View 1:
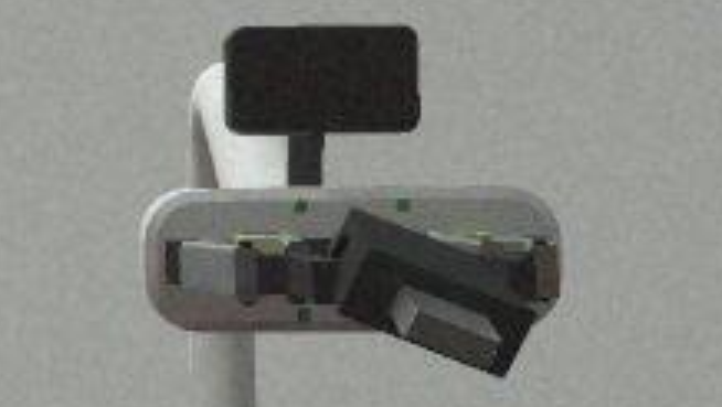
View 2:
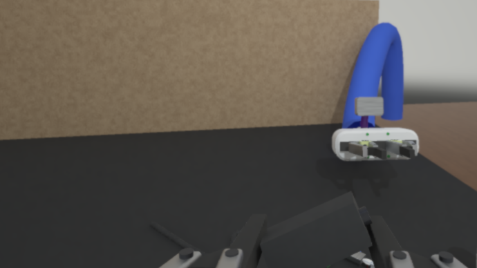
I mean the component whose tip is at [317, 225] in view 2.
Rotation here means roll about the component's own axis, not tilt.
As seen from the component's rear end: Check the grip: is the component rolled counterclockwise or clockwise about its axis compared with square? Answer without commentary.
Counterclockwise

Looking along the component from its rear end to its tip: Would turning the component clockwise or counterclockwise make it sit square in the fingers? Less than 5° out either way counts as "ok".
Clockwise

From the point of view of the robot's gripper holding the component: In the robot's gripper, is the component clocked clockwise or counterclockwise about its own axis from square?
Counterclockwise
